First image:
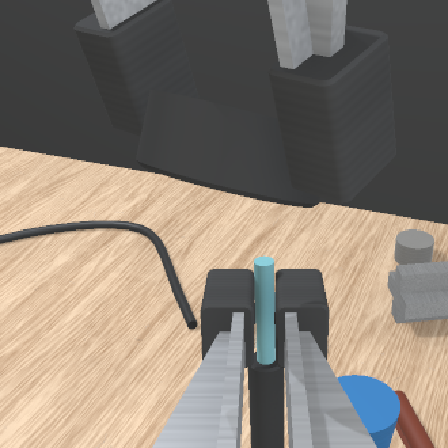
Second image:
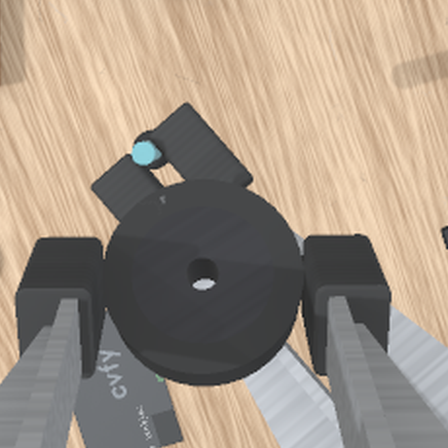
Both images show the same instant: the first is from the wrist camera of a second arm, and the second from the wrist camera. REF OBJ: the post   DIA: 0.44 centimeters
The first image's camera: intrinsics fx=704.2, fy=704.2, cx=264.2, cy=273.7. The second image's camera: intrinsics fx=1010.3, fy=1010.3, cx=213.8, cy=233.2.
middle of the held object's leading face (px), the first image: [227, 185]
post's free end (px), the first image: [263, 261]
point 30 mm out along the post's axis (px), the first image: [261, 126]
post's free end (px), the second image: [143, 153]
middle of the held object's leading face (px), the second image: [205, 293]
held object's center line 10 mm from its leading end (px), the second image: [202, 276]
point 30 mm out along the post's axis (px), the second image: [129, 158]
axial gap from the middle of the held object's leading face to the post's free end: 28.4 mm
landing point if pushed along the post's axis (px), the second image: [207, 269]
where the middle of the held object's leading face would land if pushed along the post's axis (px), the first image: [234, 326]
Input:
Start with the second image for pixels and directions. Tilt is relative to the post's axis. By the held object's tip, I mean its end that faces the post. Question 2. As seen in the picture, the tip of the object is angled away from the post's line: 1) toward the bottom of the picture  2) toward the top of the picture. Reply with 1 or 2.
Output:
1
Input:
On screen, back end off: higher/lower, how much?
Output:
Higher, 24°
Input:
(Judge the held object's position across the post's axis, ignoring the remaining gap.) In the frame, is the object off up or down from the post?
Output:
down
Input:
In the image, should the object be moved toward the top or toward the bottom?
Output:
Top
